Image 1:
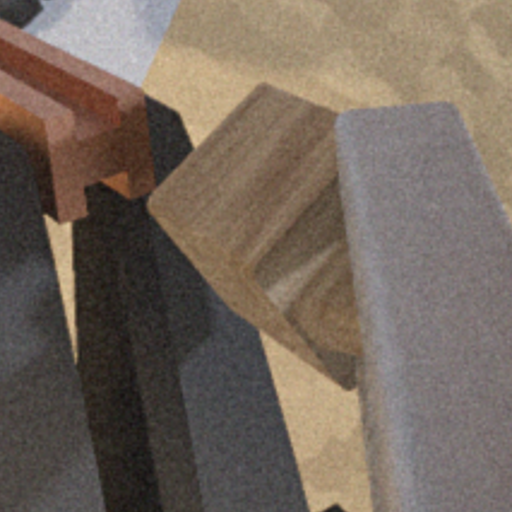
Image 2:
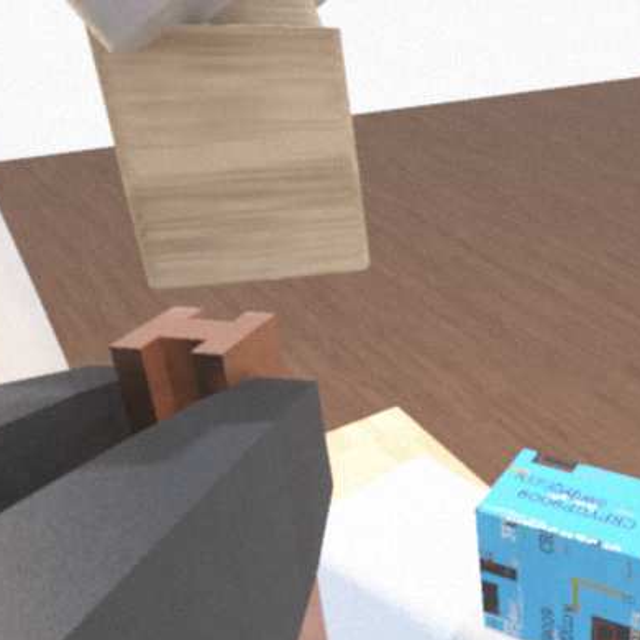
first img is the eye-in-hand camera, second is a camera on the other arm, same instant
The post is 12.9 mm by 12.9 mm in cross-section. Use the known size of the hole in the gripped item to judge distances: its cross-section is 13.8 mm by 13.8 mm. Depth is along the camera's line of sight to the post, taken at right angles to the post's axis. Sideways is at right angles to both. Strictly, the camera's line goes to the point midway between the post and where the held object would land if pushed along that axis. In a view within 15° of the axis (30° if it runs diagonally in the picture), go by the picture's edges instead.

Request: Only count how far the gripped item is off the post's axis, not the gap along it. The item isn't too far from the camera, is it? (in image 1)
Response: Yes, it is.
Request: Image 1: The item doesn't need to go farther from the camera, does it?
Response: No, it doesn't.
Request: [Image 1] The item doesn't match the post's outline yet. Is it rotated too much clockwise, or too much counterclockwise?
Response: It's rotated too much counterclockwise.
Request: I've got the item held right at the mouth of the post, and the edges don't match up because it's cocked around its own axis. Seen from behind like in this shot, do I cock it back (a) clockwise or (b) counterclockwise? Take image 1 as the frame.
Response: a
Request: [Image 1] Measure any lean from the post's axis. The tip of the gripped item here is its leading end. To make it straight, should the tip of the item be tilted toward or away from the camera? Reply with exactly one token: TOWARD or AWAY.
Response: TOWARD
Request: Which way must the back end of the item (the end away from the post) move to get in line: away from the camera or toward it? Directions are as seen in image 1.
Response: Away from the camera
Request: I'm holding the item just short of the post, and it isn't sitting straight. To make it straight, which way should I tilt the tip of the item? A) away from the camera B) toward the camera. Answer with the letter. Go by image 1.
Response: B
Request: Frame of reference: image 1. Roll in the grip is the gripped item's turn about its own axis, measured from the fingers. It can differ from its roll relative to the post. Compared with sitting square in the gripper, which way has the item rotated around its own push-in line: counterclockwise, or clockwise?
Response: It has rotated counterclockwise, by 29 degrees.
